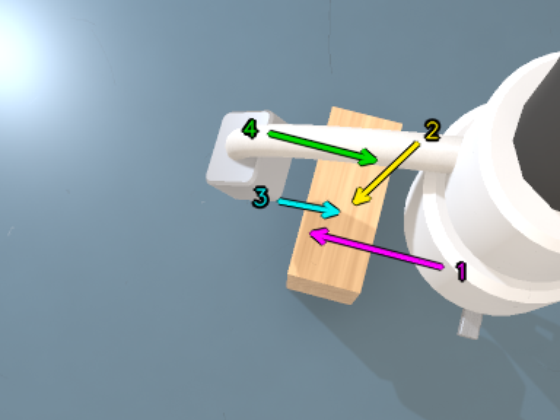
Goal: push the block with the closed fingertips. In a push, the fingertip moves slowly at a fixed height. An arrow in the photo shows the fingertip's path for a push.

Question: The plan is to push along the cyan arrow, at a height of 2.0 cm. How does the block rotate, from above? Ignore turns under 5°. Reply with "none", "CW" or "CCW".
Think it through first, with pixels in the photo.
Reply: The push goes from (280, 201) to (336, 211).
In the photo, it goes mostly right.
The center of mass is at (341, 209).
The push's line passes through the center of mass.
Pushing right, through the center of mass, slides it with almost no turn.
Answer: none
